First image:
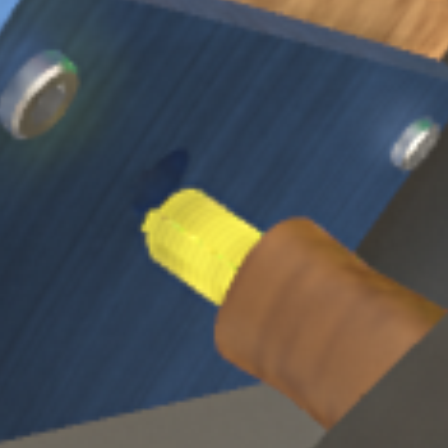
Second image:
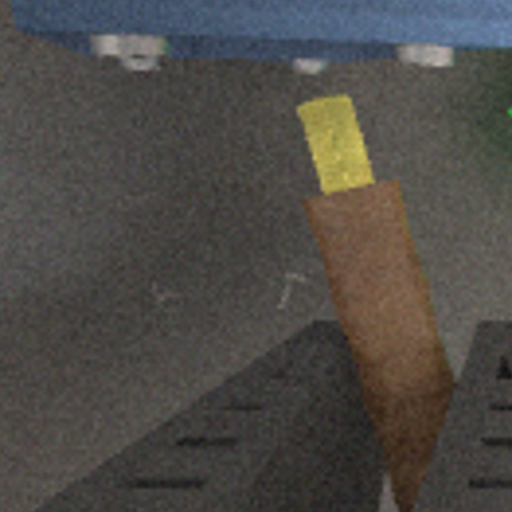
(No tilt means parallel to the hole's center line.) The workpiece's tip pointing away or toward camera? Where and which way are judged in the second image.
away

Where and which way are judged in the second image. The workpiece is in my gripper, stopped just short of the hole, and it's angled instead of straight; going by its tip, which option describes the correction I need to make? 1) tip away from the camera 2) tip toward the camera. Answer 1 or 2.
2

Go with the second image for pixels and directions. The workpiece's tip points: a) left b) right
a

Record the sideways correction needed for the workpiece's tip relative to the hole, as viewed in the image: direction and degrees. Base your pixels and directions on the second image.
Right, 11.1°

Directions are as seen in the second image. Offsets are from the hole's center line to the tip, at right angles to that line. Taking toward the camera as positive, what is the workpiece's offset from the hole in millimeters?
4.4 mm

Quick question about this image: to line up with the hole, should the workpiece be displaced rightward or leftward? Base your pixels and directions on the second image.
It should be displaced leftward.

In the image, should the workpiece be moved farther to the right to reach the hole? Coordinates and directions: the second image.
No

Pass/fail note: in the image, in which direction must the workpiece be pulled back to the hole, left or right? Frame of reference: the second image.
Left
